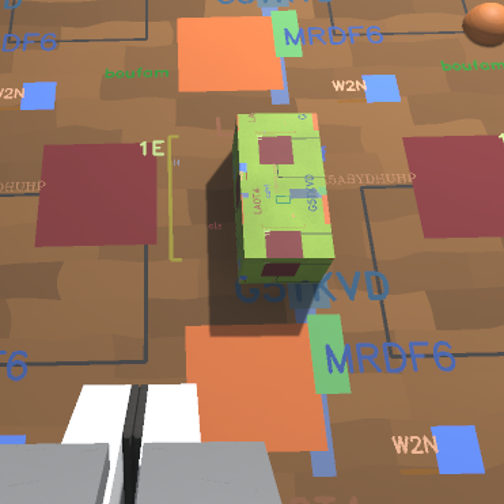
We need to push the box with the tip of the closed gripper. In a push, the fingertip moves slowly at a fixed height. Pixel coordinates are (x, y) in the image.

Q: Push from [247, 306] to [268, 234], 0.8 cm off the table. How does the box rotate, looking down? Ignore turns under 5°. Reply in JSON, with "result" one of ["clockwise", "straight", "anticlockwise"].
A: {"result": "straight"}
